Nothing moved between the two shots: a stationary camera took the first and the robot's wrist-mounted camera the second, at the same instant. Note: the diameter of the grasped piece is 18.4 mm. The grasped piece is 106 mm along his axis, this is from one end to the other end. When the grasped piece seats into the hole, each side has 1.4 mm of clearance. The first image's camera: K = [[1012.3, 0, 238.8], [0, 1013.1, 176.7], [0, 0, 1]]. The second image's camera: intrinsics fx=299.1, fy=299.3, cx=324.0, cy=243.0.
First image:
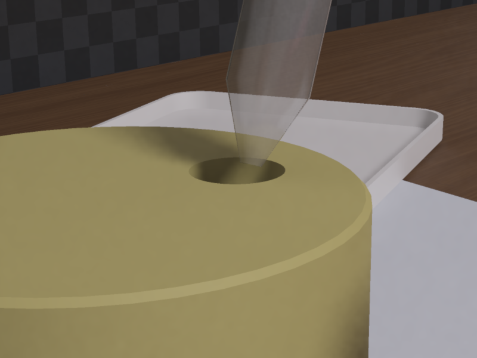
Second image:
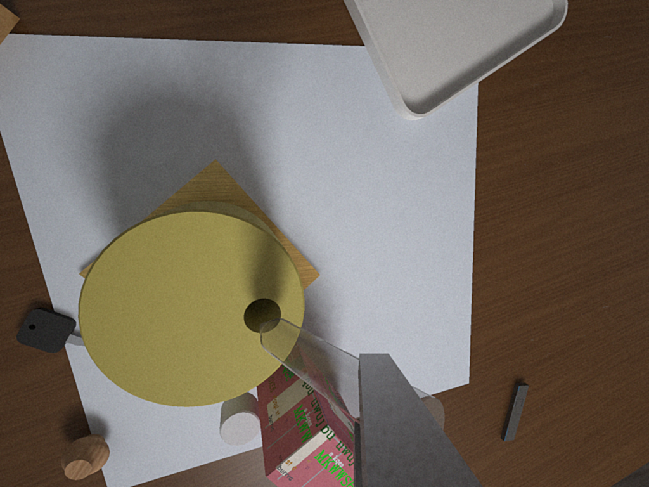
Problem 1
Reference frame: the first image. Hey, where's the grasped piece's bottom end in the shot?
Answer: (250, 164)

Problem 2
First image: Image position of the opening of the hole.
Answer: (237, 170)

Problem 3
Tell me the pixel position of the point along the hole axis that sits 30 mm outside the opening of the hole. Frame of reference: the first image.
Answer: (235, 32)

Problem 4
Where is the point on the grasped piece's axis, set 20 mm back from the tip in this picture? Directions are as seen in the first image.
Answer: (271, 72)

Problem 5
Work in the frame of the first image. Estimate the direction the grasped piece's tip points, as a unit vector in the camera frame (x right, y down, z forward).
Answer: [-0.22, 0.98, -0.01]

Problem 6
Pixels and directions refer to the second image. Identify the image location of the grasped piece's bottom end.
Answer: (263, 326)

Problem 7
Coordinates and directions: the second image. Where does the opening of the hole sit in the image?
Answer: (262, 315)

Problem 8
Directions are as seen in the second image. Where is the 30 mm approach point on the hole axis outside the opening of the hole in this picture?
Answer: (267, 342)

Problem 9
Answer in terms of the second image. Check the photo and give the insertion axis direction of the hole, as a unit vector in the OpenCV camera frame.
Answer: [-0.28, -0.19, 0.94]

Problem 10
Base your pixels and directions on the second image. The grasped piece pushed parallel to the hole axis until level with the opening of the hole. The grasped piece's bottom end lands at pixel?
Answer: (262, 324)

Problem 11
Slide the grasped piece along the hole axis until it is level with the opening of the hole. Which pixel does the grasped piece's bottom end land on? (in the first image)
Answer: (250, 176)

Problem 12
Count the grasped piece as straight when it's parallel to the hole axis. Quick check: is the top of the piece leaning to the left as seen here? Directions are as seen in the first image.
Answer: No.

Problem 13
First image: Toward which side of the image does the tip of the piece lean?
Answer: Left

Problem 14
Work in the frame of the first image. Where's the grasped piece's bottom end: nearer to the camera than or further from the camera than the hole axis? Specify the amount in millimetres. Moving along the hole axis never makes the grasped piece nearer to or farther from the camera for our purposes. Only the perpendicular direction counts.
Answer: 4.7 mm nearer

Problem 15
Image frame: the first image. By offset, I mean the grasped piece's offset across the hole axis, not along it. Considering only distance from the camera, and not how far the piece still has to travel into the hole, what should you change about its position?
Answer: Move it farther from the camera

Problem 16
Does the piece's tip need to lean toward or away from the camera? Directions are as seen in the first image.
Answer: It needs to lean away from the camera.

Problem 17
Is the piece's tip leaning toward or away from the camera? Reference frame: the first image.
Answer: It's leaning toward the camera.
